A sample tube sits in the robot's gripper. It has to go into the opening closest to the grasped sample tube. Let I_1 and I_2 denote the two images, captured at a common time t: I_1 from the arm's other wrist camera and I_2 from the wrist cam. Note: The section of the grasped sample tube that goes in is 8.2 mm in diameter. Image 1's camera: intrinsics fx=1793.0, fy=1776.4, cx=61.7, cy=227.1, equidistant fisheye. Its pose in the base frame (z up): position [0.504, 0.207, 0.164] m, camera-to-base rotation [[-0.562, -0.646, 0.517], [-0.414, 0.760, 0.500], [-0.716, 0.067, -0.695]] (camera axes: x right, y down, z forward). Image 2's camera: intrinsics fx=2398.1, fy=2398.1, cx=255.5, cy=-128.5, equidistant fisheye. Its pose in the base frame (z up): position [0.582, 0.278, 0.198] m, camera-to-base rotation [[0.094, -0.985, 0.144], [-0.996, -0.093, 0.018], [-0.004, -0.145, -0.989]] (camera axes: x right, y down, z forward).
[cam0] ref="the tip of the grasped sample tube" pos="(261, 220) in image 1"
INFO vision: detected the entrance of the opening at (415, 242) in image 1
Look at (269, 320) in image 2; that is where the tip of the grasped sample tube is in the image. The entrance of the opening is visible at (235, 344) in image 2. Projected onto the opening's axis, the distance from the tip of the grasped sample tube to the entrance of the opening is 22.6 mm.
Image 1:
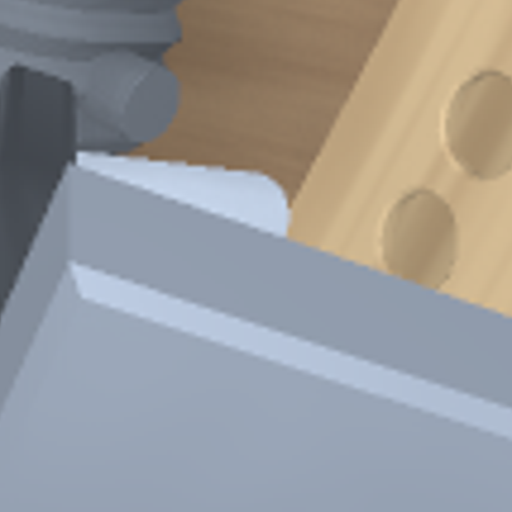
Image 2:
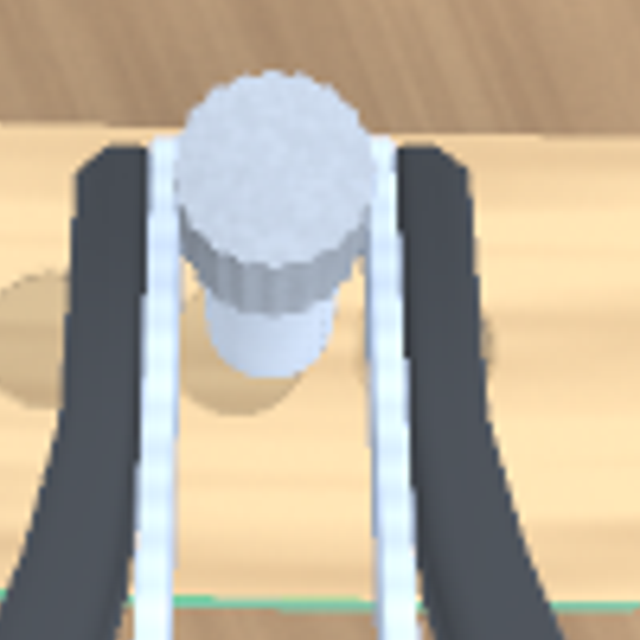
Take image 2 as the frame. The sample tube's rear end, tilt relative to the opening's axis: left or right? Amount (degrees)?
0.0 deg

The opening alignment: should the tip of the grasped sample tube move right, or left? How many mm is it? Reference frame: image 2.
Left, 2 mm

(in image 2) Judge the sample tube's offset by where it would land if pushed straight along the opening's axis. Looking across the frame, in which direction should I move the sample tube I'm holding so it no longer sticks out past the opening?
To the left.

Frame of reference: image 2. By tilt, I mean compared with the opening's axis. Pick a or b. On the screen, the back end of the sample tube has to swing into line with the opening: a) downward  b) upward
a

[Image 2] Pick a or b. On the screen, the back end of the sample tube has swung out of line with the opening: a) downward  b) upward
b
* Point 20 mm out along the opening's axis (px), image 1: (267, 238)
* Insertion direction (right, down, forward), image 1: [0.80, 0.02, 0.61]
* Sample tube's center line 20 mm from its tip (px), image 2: (271, 248)
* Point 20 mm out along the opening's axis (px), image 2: (232, 315)
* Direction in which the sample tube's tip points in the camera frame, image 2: [0.00, 0.38, 0.92]
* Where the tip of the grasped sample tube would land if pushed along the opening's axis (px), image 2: (268, 352)
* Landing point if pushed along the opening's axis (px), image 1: (430, 225)
